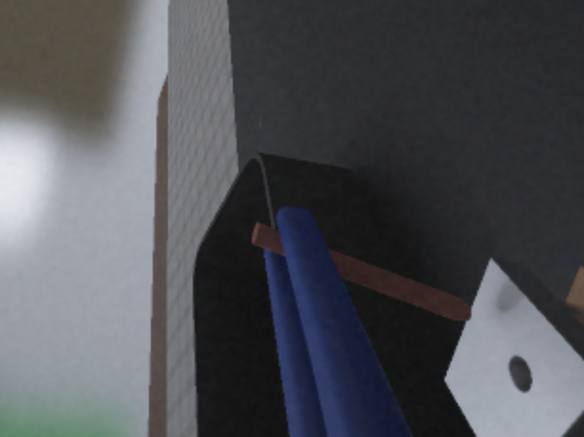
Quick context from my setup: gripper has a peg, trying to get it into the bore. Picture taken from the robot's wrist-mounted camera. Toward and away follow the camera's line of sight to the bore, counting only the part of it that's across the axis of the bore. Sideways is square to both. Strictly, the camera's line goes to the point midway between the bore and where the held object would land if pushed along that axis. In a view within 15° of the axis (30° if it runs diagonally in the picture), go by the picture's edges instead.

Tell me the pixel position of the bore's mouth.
(520, 373)
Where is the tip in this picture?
(467, 313)
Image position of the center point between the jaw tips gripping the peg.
(286, 229)
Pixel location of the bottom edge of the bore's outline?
(522, 390)
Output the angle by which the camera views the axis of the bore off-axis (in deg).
52
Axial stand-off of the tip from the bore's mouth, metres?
0.0043 m
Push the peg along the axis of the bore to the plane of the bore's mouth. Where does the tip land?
(487, 317)
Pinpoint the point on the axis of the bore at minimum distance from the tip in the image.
(497, 368)
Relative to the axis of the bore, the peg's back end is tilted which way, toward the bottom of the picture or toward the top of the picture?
Up
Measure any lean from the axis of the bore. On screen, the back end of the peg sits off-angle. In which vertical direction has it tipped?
Up
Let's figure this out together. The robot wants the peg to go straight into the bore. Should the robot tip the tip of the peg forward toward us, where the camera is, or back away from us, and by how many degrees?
Back away from us, 4 degrees.
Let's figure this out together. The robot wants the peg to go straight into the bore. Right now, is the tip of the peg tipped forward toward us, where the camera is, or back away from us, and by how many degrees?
Forward toward us, 4 degrees.
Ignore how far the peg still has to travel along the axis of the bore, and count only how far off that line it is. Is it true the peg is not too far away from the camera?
No
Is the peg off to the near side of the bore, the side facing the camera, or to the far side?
far
